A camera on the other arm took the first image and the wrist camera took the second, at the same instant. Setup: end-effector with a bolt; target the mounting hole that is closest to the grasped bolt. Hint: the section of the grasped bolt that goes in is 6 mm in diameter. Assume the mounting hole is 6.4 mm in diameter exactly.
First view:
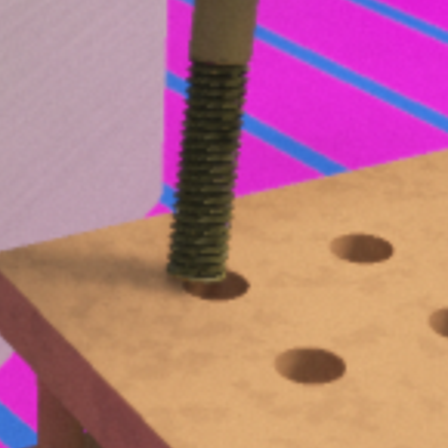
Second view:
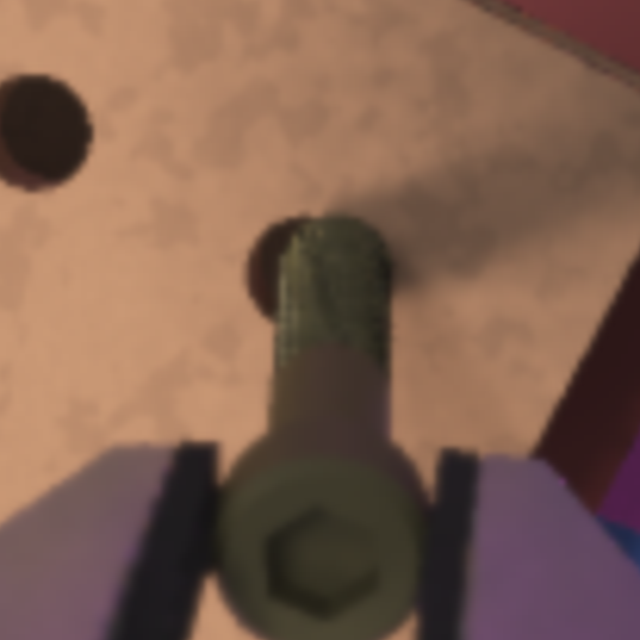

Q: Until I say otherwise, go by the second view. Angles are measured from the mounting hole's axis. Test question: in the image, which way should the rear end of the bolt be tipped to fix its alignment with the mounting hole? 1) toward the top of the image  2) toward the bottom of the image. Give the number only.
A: 1

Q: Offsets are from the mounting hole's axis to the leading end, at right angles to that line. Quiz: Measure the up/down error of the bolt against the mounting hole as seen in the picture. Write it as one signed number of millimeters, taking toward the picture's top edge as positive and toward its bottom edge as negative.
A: +1 mm

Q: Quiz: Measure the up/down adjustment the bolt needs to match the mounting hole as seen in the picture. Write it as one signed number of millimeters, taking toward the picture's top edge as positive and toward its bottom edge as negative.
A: -1 mm

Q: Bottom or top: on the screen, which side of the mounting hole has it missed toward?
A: top

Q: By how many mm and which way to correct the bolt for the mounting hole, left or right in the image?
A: 2 mm left

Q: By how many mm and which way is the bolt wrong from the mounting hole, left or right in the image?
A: 2 mm right

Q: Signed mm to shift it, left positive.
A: 2 mm

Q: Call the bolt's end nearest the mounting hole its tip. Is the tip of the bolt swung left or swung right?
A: It's swung left.

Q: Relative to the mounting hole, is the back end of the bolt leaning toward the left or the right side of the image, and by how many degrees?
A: Toward the right side, 3 degrees
